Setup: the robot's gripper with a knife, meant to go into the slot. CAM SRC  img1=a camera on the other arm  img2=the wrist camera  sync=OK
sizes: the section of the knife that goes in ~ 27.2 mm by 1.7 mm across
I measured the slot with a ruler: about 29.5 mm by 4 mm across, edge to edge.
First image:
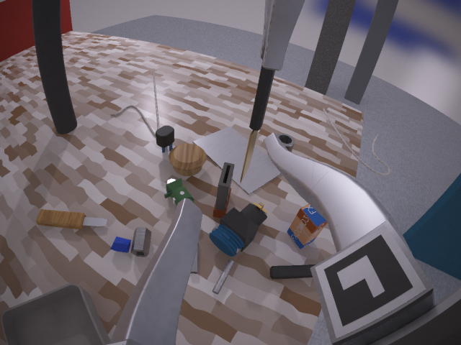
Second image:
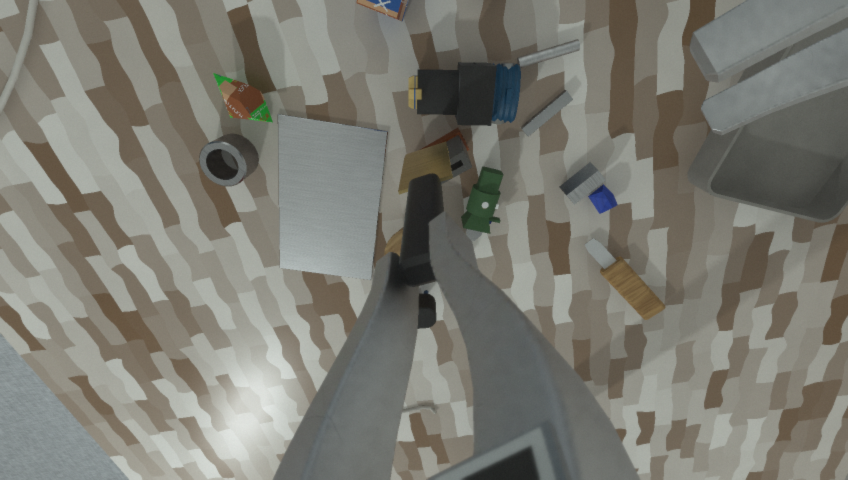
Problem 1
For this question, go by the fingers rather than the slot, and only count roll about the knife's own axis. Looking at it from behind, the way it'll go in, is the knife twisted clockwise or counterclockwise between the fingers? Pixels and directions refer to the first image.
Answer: clockwise
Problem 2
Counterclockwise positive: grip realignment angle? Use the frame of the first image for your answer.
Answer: +22°
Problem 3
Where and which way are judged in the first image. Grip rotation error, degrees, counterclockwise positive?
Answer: -22°
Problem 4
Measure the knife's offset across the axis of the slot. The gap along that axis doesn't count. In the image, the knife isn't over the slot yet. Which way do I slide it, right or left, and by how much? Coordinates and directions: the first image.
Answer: Left, 20.3 mm
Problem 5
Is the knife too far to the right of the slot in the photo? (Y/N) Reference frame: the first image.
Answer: Y
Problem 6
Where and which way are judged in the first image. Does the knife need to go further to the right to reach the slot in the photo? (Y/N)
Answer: N
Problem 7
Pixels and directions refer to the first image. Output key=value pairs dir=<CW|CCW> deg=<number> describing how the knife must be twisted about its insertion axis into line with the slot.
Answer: dir=CCW deg=13
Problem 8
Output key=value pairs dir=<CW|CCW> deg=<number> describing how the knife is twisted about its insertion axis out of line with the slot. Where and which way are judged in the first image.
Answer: dir=CW deg=13
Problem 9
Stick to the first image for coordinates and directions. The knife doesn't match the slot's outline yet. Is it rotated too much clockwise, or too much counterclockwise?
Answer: It's rotated too much clockwise.
